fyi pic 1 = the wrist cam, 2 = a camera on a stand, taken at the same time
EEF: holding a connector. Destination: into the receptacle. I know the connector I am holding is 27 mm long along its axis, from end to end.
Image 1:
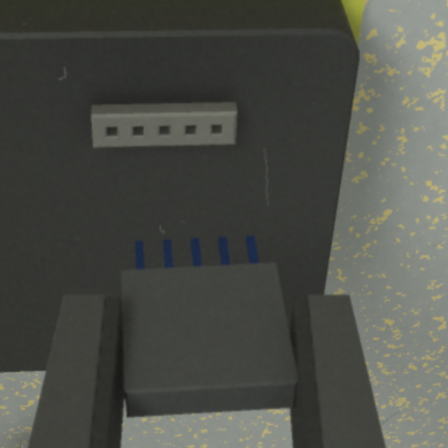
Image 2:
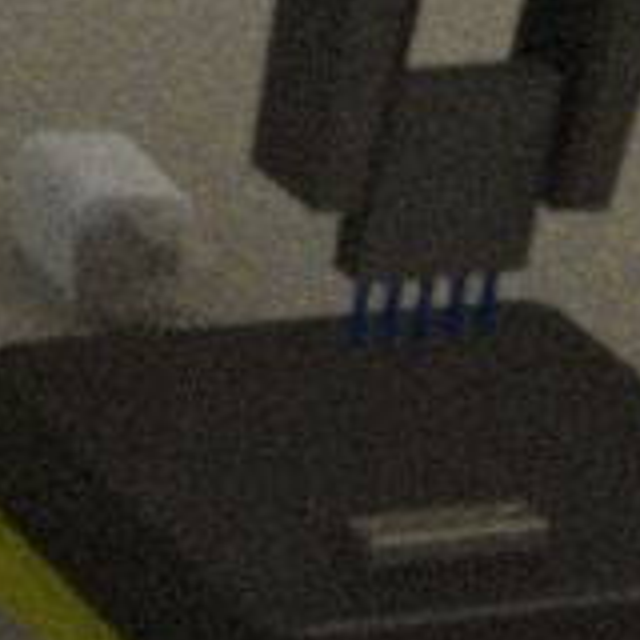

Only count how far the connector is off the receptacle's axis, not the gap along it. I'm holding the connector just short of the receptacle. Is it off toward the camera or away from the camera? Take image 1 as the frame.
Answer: It's off away from the camera.
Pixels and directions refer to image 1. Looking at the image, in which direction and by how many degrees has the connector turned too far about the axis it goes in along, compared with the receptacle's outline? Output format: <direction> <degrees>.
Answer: counterclockwise 2
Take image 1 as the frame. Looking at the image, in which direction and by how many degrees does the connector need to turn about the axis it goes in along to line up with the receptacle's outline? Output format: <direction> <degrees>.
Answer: clockwise 2
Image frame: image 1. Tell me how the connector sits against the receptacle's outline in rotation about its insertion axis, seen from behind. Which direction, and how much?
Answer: Counterclockwise, 2 degrees
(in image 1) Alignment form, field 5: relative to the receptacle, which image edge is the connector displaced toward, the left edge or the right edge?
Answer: Right edge
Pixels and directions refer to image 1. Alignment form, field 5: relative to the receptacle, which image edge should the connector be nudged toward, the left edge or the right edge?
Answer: Left edge
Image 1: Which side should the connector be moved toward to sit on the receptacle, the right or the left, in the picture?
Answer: left
